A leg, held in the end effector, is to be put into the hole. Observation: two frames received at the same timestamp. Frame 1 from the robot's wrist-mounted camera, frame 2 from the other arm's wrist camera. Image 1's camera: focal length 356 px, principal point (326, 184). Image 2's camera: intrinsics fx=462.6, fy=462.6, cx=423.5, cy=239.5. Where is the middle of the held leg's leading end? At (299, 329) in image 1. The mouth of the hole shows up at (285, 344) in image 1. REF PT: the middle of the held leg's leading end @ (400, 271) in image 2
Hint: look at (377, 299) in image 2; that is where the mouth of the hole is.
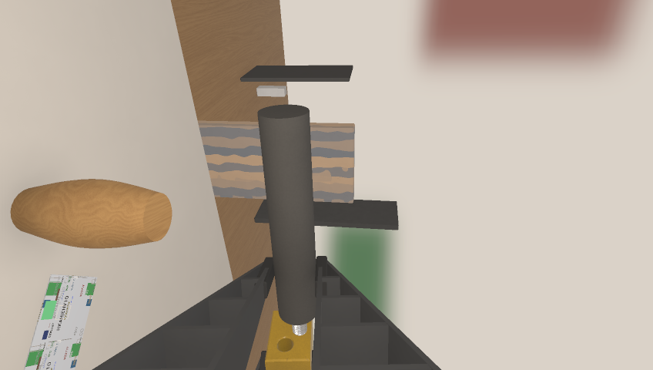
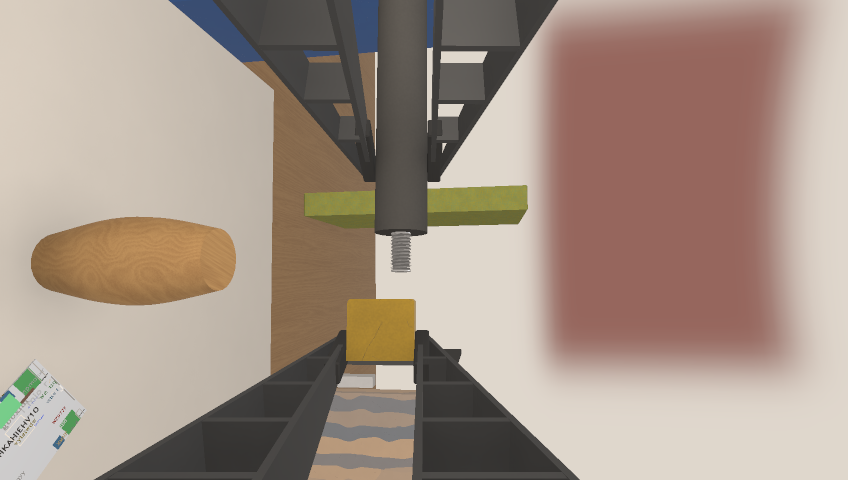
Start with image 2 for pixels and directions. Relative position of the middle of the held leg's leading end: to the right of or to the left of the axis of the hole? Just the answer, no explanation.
Right
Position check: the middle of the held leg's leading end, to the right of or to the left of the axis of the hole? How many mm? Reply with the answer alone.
8.6 mm right
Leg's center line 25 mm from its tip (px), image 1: (297, 294)
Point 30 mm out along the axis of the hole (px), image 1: (280, 303)
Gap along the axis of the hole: 10.3 mm
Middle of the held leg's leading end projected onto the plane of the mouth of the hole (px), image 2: (400, 299)
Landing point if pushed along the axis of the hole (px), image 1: (300, 343)
